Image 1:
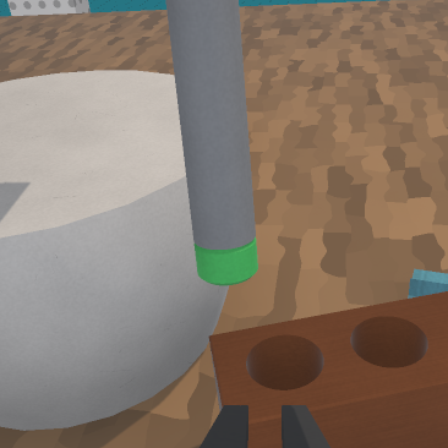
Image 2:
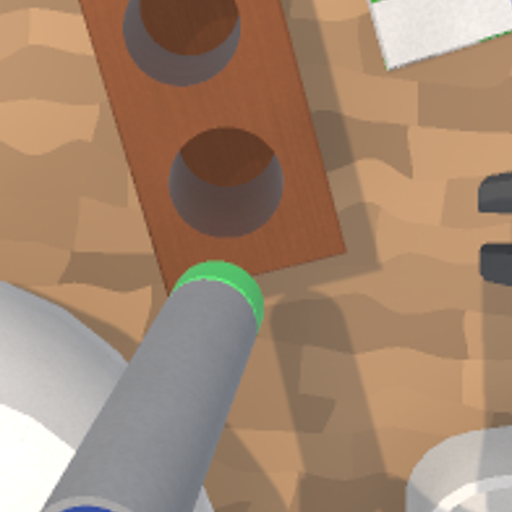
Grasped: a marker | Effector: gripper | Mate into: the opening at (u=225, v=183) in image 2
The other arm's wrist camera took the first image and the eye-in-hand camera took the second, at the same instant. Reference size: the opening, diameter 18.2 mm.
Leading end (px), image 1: (228, 273)
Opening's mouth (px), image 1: (284, 361)
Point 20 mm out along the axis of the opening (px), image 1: (280, 292)
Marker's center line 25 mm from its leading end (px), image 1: (217, 161)
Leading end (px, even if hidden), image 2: (219, 302)
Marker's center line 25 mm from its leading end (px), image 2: (185, 373)
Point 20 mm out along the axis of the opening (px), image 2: (224, 218)
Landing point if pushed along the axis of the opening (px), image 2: (221, 249)
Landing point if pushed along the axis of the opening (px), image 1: (238, 359)
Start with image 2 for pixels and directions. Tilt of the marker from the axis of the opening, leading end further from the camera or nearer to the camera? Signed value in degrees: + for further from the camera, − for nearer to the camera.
-0.7
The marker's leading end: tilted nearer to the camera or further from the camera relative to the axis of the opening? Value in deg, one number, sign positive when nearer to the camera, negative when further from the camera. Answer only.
0.7
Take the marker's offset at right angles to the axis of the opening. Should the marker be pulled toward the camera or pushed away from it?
pulled
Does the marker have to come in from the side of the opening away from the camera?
Yes
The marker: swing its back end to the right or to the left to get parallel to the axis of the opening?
Right
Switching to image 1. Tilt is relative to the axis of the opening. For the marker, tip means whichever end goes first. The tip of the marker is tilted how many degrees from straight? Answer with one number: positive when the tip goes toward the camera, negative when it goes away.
+8.6°
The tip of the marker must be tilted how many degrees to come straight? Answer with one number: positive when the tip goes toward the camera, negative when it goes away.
-8.6°
